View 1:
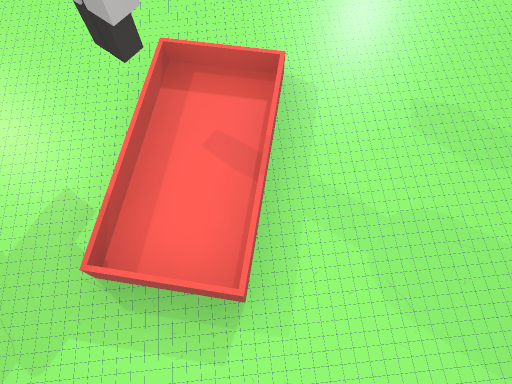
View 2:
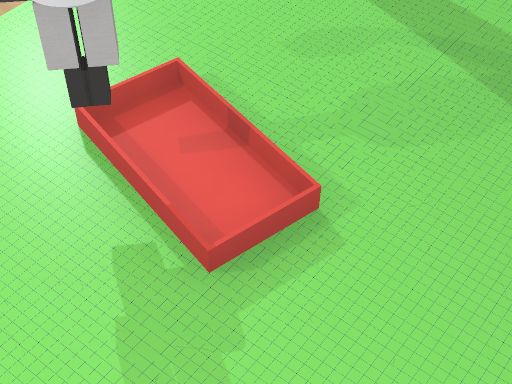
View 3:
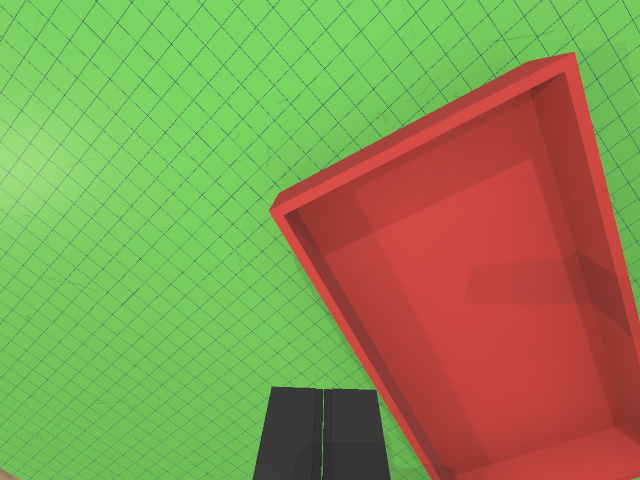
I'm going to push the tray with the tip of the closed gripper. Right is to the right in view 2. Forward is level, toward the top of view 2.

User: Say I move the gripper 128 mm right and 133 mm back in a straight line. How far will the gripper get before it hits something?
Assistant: All the way
